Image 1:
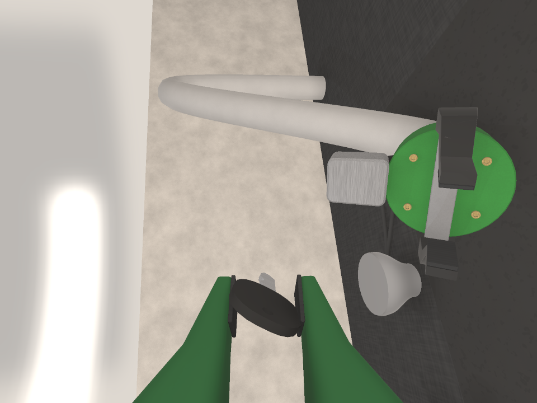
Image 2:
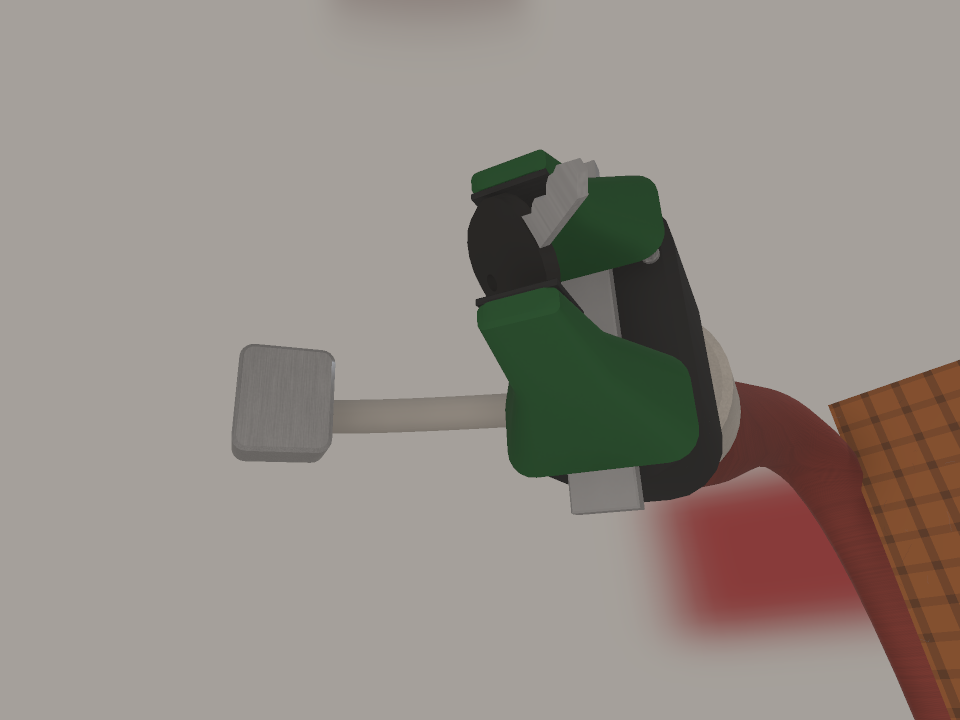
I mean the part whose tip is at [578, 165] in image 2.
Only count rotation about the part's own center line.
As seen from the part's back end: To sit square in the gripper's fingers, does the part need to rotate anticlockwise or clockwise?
anticlockwise
